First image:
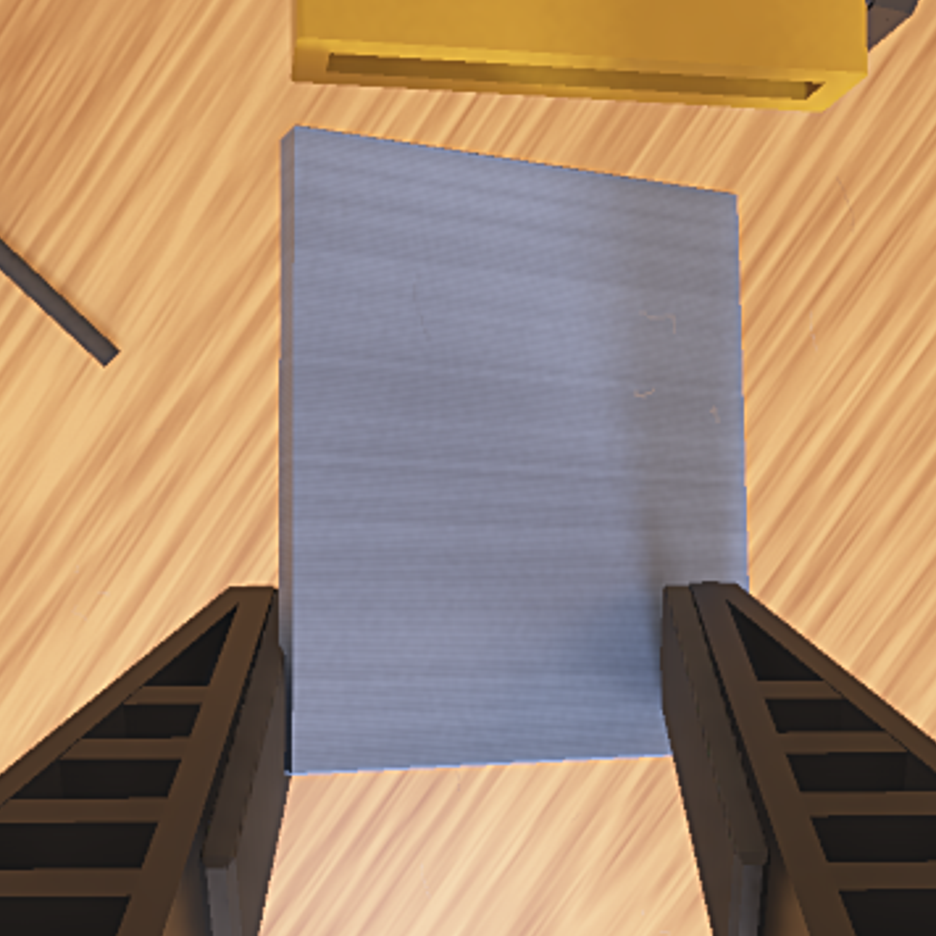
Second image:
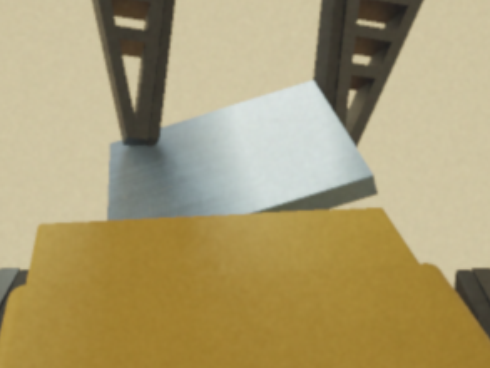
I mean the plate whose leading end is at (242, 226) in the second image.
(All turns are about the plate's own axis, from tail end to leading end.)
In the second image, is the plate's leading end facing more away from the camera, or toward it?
Toward
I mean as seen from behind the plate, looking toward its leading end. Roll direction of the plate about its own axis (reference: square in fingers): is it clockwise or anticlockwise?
Clockwise
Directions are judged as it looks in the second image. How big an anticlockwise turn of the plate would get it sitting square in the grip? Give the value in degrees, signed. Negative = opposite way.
-26
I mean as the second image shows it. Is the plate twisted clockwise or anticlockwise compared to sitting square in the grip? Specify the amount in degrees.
26° anticlockwise
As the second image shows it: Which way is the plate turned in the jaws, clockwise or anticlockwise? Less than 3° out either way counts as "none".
Anticlockwise
